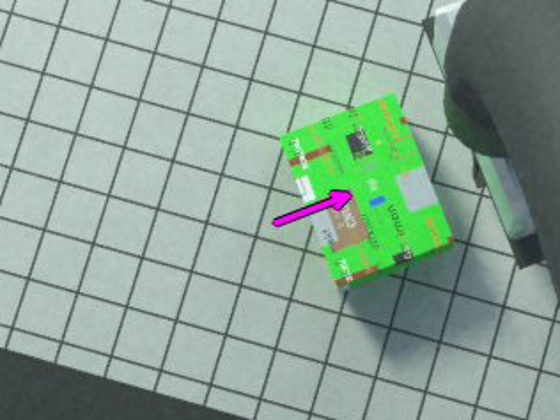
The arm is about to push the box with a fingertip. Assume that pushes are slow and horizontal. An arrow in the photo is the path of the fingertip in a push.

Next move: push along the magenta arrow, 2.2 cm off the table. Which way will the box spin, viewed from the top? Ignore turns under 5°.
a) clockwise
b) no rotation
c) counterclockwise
b
